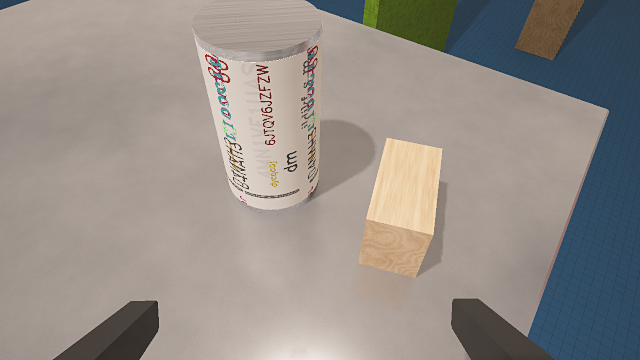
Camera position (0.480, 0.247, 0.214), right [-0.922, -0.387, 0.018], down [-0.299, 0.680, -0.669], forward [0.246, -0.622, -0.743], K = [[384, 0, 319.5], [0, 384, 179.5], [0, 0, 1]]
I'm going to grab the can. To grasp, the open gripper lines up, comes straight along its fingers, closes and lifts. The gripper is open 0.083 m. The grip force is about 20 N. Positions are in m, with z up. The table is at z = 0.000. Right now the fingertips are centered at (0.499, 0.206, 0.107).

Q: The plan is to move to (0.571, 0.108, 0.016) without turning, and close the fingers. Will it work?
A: No.

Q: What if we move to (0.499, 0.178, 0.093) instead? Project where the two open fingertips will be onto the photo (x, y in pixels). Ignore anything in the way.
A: (222, 259) and (454, 258)
